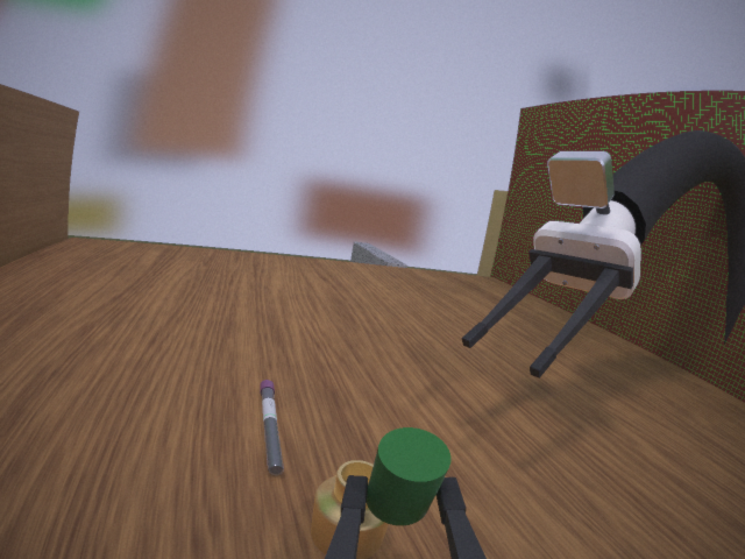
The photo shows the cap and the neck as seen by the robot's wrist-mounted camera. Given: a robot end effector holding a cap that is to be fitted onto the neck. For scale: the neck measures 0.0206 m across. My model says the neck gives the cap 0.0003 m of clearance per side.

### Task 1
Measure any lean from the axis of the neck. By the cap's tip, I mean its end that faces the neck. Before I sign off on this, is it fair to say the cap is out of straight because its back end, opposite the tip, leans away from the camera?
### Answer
No

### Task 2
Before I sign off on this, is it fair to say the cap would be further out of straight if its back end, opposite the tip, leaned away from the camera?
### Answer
No

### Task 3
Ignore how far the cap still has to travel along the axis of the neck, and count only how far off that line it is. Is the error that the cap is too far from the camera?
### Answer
No

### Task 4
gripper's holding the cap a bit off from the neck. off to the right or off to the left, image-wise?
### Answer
to the right
